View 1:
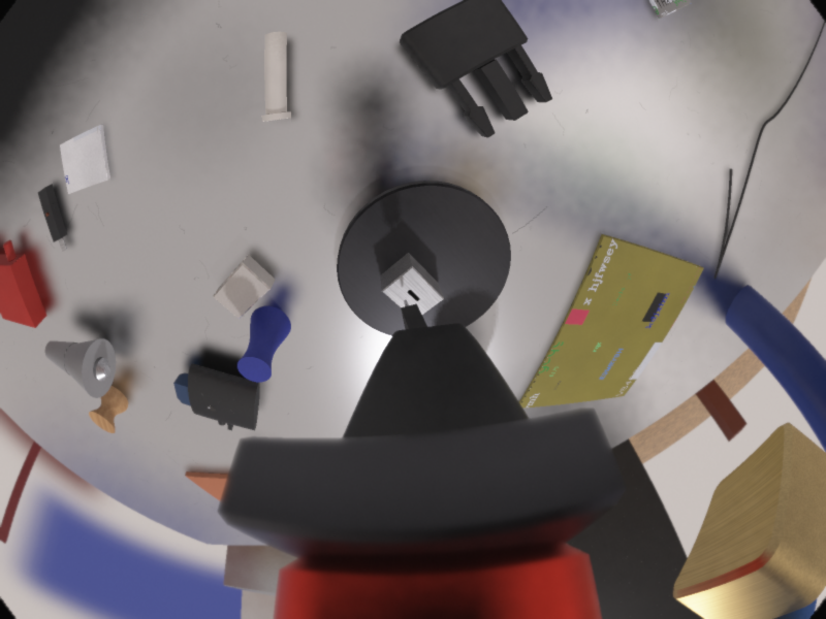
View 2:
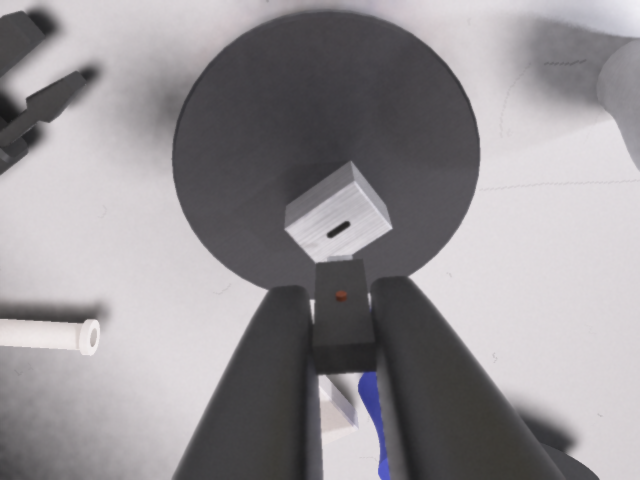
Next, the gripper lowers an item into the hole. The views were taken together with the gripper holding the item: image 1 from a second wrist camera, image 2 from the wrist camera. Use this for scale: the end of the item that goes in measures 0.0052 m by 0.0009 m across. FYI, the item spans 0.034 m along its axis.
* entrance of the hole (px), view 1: (413, 295)
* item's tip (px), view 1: (406, 305)
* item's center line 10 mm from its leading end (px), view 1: (413, 322)
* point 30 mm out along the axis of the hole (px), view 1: (427, 354)
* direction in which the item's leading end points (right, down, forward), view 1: [-0.24, -0.53, 0.81]
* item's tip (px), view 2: (339, 257)
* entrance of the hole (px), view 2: (338, 229)
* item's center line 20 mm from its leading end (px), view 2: (342, 307)
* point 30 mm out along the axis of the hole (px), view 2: (348, 319)
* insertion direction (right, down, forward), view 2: [0.00, -0.51, 0.86]
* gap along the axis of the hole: 5.7 mm
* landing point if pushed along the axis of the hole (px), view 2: (338, 243)
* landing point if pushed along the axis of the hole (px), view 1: (404, 296)
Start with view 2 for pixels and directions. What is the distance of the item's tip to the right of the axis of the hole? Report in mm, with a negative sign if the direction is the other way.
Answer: -0.3
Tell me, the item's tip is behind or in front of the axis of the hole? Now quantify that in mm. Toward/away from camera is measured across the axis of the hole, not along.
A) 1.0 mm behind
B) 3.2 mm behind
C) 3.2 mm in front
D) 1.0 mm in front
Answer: B
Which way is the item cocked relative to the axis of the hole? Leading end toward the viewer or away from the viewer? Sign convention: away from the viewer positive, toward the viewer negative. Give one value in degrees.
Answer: 7
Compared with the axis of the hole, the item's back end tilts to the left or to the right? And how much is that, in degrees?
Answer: 1 degree left
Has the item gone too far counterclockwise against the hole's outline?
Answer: No
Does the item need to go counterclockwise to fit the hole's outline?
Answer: Yes
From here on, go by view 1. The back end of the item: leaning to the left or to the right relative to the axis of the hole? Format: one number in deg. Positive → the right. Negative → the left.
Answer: 7
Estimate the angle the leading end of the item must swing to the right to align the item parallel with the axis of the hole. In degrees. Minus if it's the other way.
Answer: 7
